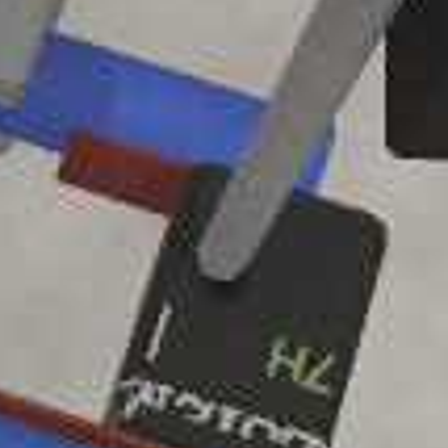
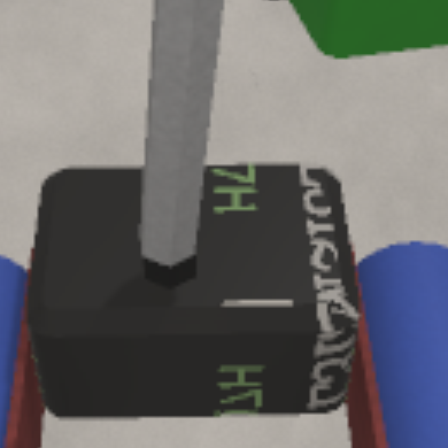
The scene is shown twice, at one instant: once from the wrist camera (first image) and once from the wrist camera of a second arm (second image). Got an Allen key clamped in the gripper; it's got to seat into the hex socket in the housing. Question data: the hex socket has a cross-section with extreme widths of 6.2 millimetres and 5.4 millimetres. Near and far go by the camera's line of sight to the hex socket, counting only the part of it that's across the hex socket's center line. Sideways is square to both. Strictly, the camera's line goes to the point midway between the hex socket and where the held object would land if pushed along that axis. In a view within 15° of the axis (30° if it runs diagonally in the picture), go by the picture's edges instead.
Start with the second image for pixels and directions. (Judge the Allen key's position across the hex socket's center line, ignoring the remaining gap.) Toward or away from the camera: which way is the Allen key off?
Toward the camera
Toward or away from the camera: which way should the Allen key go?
Away from the camera
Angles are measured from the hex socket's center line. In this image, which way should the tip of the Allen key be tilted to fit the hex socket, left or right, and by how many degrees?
Right, 5 degrees
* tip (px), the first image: [221, 258]
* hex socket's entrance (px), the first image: [224, 278]
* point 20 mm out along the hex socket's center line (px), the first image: [268, 199]
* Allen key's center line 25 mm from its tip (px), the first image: [269, 169]
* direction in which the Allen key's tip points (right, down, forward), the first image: [0.02, 0.21, 0.98]
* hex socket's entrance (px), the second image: [169, 265]
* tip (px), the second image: [166, 246]
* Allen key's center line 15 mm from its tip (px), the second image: [177, 128]
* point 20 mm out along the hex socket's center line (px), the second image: [163, 110]
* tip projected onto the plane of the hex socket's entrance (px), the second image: [168, 275]
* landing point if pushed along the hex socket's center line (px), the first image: [213, 273]
